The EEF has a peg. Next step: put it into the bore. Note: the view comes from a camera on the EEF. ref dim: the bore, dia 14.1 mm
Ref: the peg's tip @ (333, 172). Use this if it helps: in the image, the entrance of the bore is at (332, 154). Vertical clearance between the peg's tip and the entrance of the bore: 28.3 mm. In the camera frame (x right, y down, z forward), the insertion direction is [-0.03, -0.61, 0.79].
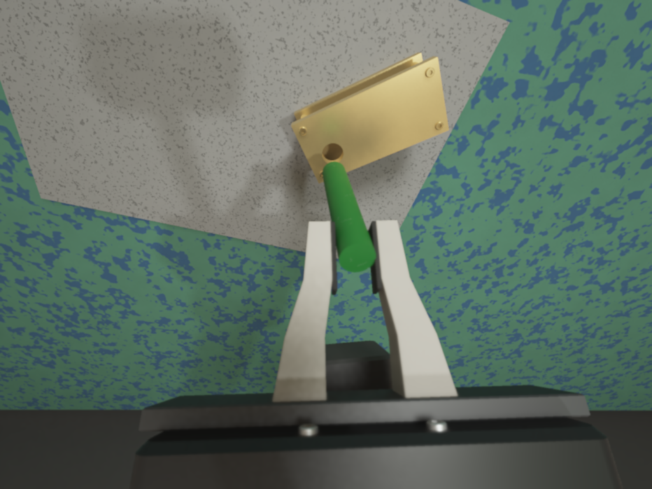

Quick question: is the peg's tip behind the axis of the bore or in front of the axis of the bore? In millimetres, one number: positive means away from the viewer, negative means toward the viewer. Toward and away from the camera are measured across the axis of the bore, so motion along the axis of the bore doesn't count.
1
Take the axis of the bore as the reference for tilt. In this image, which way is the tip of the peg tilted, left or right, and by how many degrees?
Left, 3.3 degrees
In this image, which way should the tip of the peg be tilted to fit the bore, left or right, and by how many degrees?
Right, 3.3 degrees
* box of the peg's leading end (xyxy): [322, 161, 345, 183]
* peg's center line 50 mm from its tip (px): (346, 218)
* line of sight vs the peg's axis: 23.8°
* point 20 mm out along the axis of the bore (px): (334, 165)
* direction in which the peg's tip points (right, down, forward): [-0.09, -0.60, 0.80]
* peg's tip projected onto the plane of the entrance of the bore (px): (331, 155)
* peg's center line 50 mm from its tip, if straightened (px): (339, 219)
